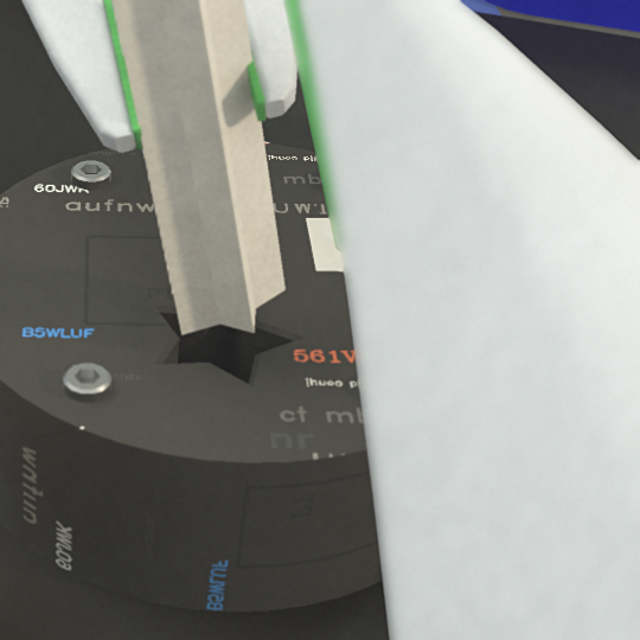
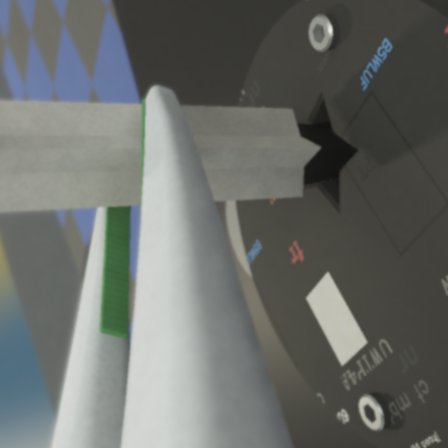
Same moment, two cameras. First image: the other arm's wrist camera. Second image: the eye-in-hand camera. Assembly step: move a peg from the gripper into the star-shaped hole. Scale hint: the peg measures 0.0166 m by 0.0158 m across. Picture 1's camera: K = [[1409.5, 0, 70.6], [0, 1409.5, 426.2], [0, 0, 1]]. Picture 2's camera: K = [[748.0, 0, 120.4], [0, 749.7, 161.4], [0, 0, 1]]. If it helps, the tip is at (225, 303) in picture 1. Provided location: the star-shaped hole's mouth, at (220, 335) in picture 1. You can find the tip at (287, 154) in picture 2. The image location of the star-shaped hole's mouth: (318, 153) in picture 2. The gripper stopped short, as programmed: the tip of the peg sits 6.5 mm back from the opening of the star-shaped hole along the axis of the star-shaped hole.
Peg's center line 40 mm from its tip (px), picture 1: (179, 47)
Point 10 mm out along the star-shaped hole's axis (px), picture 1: (226, 279)
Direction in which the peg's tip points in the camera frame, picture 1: [0.21, 0.74, 0.64]
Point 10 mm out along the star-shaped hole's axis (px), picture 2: (274, 161)
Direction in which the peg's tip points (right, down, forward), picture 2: [0.86, -0.01, 0.52]
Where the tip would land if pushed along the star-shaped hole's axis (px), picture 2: (316, 149)
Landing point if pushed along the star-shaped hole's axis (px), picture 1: (221, 339)
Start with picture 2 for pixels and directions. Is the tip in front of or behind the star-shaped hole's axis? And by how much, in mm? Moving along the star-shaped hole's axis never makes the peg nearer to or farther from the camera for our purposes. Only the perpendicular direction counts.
Behind, 0.6 mm
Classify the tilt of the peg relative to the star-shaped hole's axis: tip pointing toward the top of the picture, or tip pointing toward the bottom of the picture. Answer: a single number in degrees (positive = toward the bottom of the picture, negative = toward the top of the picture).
+7
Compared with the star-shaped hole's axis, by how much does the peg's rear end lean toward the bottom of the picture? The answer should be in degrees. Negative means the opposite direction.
-7
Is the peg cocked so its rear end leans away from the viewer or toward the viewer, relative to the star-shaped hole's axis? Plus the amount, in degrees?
Toward, 11°
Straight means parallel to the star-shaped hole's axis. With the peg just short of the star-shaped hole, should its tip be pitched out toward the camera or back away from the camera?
Out toward the camera
